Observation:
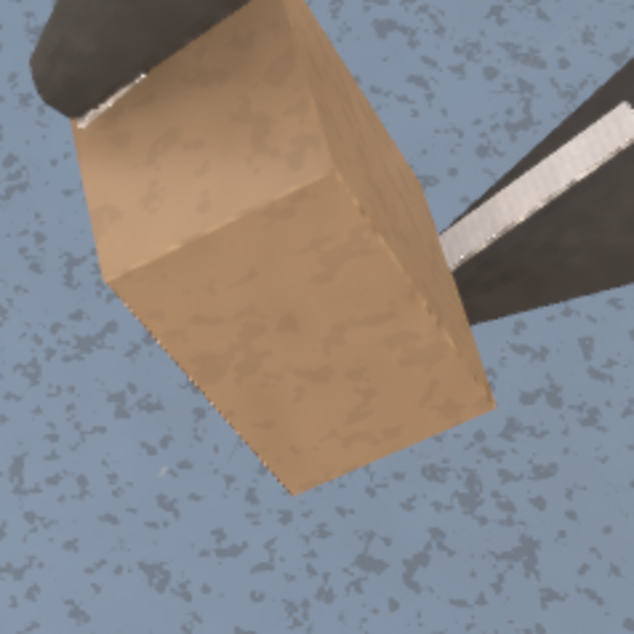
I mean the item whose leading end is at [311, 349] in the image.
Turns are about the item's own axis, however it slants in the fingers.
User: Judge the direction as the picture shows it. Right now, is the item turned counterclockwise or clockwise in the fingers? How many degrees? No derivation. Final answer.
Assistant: Clockwise, 16°
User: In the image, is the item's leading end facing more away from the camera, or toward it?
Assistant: Toward
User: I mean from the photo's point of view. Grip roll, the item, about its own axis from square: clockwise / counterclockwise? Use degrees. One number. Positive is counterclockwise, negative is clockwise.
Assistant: -16
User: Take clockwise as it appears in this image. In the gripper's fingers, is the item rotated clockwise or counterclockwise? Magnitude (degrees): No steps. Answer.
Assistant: Clockwise, 16°
